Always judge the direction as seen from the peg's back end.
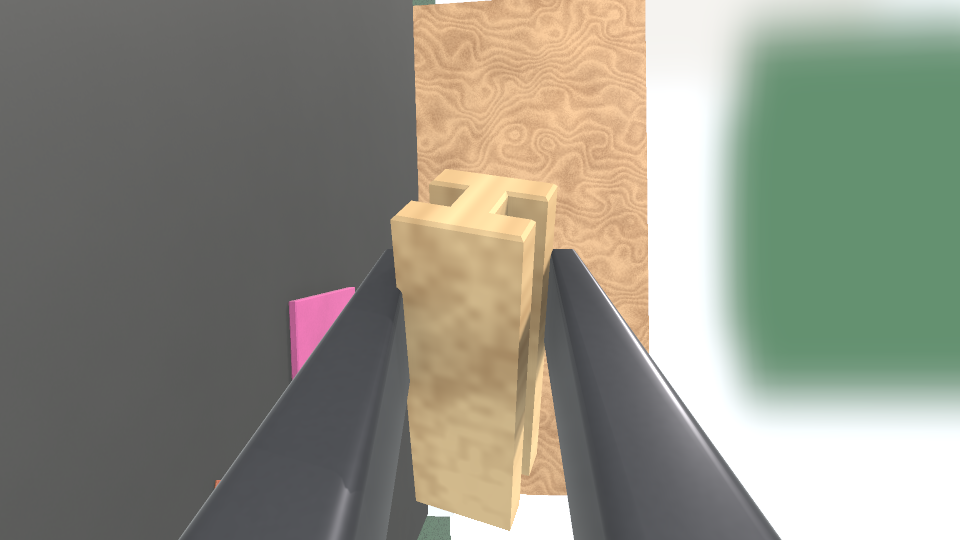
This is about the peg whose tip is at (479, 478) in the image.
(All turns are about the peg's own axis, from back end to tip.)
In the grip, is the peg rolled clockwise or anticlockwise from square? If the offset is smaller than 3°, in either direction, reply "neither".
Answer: clockwise
